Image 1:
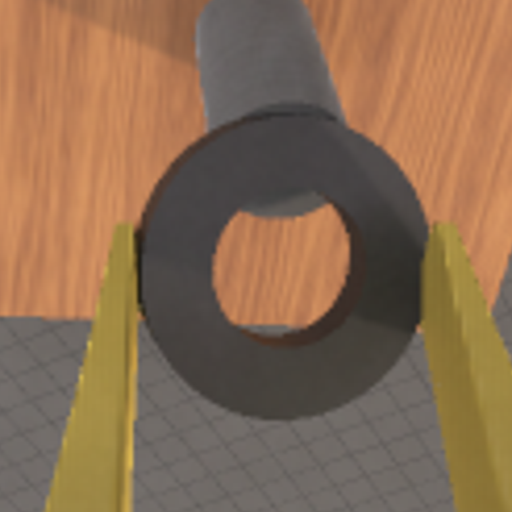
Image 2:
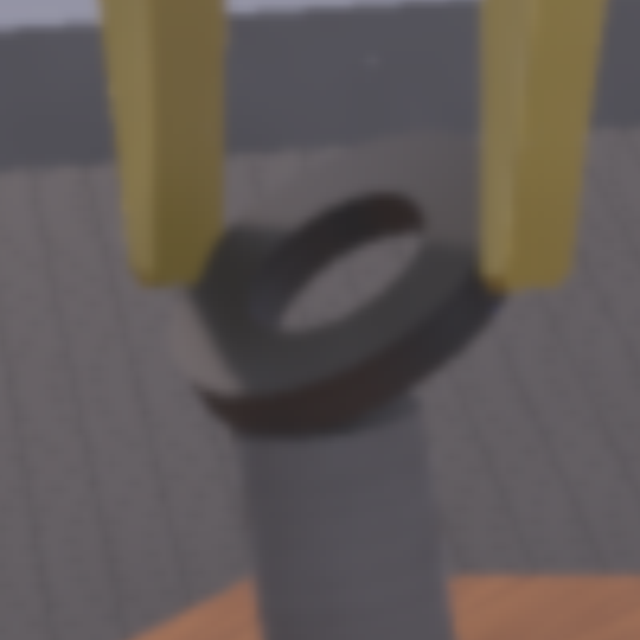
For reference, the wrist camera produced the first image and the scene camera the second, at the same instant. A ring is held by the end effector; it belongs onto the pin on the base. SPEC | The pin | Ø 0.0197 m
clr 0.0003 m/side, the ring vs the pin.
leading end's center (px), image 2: (364, 303)
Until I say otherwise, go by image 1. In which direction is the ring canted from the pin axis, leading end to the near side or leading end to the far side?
far side
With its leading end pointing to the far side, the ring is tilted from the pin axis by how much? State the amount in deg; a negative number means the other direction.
27.1
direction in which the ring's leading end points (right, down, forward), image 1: [-0.22, 0.00, 0.98]
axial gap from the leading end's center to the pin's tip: 9.8 mm
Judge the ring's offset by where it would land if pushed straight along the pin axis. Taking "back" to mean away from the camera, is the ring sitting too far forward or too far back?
too far back
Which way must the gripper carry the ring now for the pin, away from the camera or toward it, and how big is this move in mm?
Toward the camera, 7.6 mm.
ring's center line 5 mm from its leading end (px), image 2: (341, 268)
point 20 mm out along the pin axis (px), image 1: (307, 262)
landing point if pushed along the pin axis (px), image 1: (267, 210)
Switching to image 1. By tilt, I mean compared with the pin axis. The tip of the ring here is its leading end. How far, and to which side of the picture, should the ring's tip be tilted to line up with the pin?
14.8° to the right
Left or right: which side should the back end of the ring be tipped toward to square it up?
Left
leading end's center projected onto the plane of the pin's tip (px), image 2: (377, 396)
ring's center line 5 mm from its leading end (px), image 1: (288, 266)
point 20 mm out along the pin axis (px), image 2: (299, 225)
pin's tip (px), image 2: (326, 417)
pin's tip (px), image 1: (284, 162)
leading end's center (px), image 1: (276, 258)
